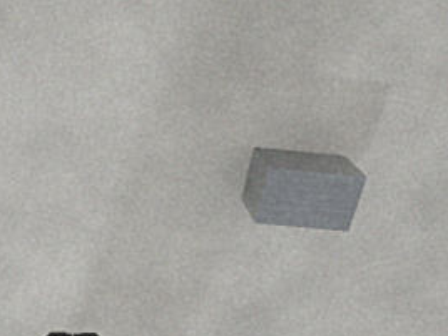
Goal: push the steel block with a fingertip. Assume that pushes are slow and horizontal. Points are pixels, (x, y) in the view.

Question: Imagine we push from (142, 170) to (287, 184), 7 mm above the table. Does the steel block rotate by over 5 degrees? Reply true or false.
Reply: false

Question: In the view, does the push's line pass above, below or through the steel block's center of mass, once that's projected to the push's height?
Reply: Through it

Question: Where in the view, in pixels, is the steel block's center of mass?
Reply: (300, 188)

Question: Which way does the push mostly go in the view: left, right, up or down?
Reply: right
